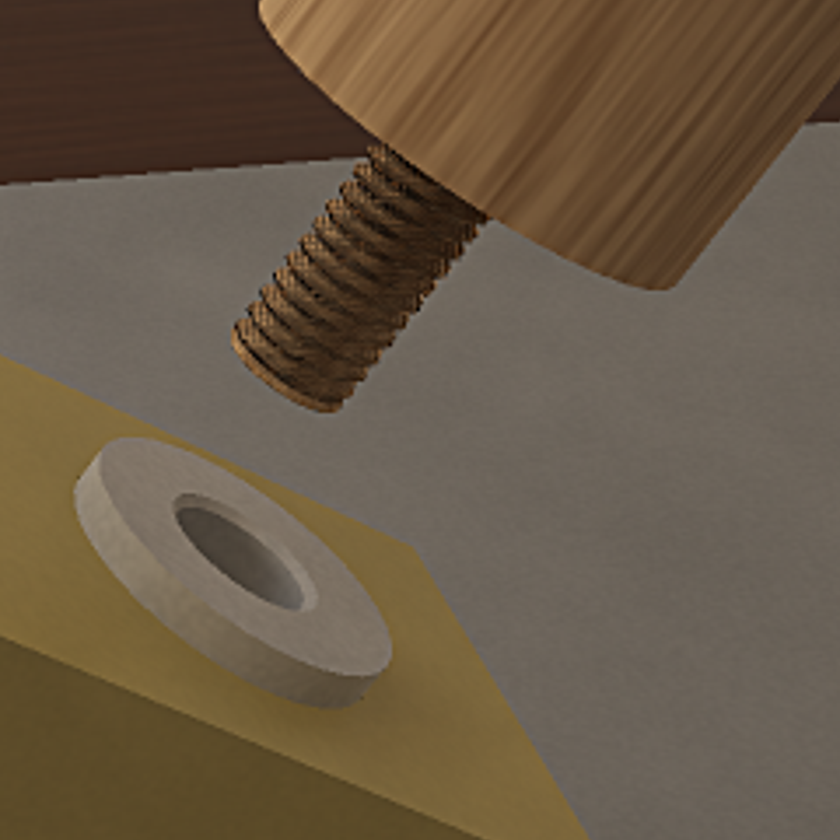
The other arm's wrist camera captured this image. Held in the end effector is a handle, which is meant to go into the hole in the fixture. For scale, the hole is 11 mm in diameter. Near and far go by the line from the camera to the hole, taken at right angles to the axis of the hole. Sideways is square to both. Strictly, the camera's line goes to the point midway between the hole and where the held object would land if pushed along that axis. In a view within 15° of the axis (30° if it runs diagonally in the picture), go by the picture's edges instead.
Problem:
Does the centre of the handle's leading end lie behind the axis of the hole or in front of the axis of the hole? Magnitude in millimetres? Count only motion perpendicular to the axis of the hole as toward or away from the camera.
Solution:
behind, 6.4 mm
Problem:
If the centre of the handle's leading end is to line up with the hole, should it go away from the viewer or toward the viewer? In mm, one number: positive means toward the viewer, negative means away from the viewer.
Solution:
6.4
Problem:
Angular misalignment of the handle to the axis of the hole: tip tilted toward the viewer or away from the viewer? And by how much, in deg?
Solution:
away, 2°
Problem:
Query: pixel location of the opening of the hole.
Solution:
[245, 551]
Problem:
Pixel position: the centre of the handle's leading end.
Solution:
[283, 371]
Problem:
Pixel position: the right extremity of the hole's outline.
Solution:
[307, 599]
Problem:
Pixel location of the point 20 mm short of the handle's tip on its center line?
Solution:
[450, 155]
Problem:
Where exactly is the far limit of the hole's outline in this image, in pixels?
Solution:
[260, 530]
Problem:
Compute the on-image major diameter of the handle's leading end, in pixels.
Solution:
134 px
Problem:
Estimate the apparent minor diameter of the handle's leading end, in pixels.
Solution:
41 px
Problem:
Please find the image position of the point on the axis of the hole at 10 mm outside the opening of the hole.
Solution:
[327, 446]
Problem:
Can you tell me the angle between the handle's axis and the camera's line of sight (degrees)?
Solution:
72°
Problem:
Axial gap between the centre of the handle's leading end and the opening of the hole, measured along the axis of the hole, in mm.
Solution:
10.6 mm
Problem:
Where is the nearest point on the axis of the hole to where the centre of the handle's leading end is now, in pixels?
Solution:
[332, 440]
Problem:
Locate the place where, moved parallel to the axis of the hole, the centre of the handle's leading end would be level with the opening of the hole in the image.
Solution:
[200, 479]
